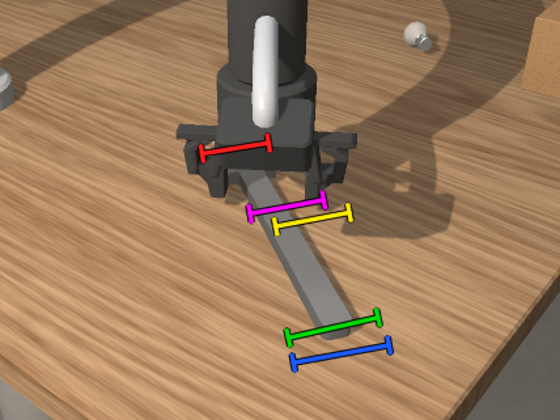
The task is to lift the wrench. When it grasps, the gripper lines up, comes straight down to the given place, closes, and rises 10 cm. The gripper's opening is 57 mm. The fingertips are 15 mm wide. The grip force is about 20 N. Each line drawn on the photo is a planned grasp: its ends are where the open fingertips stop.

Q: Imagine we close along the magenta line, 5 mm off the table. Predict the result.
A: It's held firmly, and lifts cleanly.
